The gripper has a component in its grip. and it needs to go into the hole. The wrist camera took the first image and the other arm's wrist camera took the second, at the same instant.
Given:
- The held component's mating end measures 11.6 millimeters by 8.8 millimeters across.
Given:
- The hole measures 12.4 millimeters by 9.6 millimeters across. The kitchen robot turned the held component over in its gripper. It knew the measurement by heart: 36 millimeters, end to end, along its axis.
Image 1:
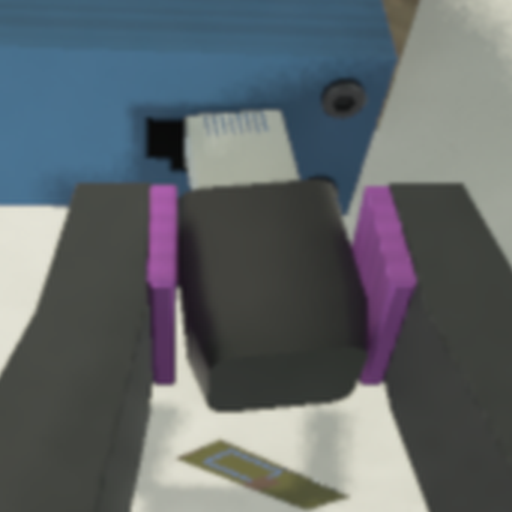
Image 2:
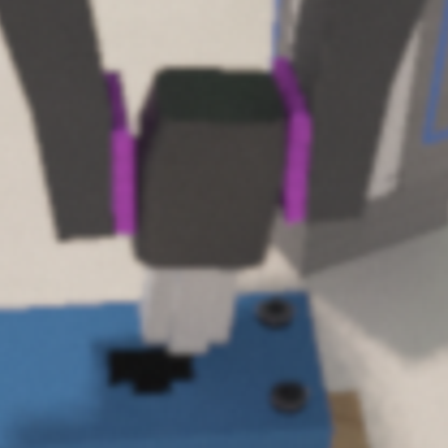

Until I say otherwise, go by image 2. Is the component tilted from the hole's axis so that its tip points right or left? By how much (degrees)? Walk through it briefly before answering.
Tip at (182, 326)
30 mm back along its center line: (211, 139)
If it were straight, that would be at (185, 140)
The difference has a component of 26.4 px right
At about 8.08 px/mm, that's 26.4 / 8.08 = 3.3 mm
Its rear end leans asin(3.3 / 30) = 6° that way, so its tip points left
Answer: 6 degrees left
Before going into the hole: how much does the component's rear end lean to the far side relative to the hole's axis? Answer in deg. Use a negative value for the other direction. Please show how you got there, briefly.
If it were straight, the component would be seen about 48° from end-on
It's seen about 49° from end-on
Its rear end leans 49 - 48 = 1° to the far side, so its tip points to the near side
Answer: 1
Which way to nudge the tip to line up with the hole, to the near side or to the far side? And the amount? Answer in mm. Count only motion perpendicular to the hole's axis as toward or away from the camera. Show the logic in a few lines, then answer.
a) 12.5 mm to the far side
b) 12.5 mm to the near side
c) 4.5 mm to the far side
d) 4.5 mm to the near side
Image 2: tip at (182, 326), hole at (150, 365)
Image 1: tip at (231, 132), hole at (191, 140)
Let g be the gap along the axis, d the offset away from image 2's camera, and s the offset to the right in image 2
s ≈ 4.6 mm
In image 2 it looks 5.2 mm out along the axis: 0.72 g + 0.69 d - 0.01 s = 5.2
In image 1 it looks -0.9 mm out along the axis: 0.68 g - 0.73 d + 0.09 s = -0.9
Solving: g = 2.9 mm, d = 4.5 mm
Answer: d
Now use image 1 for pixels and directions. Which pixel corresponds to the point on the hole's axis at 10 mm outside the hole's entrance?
(191, 195)
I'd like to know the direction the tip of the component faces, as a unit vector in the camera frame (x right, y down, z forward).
[-0.11, -0.81, 0.58]
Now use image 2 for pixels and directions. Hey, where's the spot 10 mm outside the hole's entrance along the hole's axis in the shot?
(149, 310)
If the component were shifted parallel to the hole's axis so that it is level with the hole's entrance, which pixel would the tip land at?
(182, 342)
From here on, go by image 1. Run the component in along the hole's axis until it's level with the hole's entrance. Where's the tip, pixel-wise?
(230, 116)
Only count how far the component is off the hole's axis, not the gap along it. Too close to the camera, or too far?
Too close.
